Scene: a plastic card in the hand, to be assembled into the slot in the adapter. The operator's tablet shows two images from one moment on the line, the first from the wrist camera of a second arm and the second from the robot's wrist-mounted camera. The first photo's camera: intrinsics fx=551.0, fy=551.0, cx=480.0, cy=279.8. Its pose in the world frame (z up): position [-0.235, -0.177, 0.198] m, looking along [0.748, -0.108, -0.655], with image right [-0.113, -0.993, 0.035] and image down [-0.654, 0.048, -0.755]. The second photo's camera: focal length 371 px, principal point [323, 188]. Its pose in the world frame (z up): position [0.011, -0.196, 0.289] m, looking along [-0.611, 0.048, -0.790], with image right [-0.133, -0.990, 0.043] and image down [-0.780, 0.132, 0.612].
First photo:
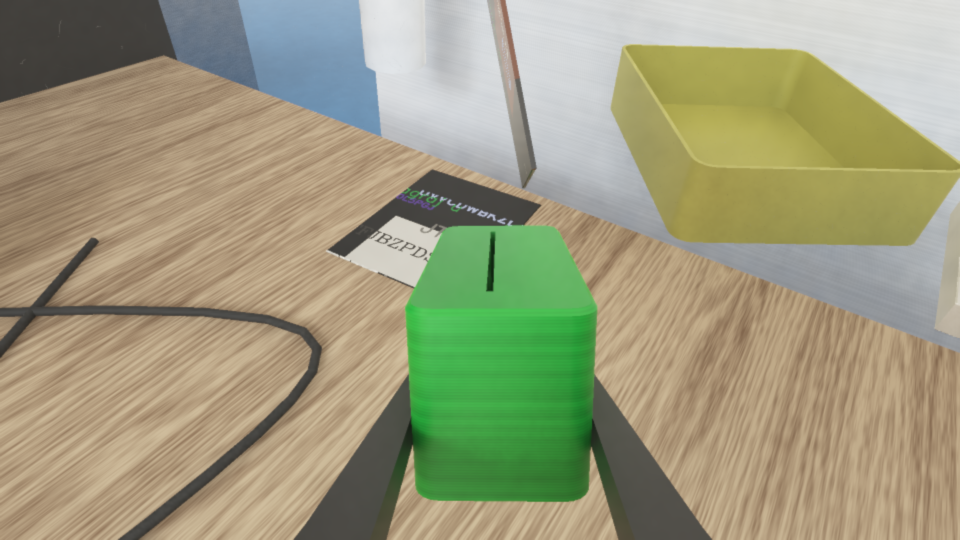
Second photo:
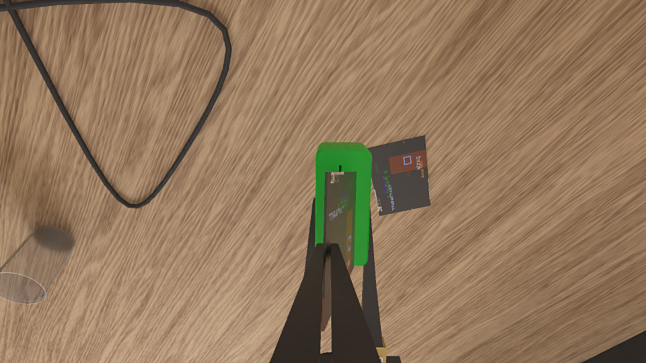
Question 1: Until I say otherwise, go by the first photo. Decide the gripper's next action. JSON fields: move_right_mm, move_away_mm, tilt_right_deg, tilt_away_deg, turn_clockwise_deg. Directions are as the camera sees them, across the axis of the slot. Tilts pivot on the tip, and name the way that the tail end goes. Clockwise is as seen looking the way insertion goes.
{"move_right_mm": -8.1, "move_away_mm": 0.6, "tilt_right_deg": 11, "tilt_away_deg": -10, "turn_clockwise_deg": 0}
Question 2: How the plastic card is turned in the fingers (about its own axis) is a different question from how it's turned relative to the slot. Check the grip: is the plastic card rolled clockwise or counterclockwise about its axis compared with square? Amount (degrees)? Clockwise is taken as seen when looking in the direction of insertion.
clockwise, 1 degree
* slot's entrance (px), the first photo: [491, 255]
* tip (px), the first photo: [528, 181]
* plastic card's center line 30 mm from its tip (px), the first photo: [501, 41]
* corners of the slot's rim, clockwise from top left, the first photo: [490, 232], [495, 232], [493, 290], [486, 290]
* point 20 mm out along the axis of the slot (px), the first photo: [490, 166]
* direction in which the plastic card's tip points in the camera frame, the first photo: [0.19, 0.98, 0.10]
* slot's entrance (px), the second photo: [339, 209]
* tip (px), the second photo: [354, 219]
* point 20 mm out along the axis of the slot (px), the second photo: [340, 219]
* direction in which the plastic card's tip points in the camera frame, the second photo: [0.20, -0.05, 0.98]
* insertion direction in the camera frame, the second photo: [0.02, -0.23, 0.97]
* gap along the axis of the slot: 16.8 mm
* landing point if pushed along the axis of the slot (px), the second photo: [352, 211]
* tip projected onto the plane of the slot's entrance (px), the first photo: [527, 256]
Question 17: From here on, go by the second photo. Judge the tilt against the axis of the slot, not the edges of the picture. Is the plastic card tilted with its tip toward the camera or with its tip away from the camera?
It's tilted 12° with its tip away from the camera.
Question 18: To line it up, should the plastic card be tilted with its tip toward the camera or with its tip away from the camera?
Tilt it 12° with its tip toward the camera.
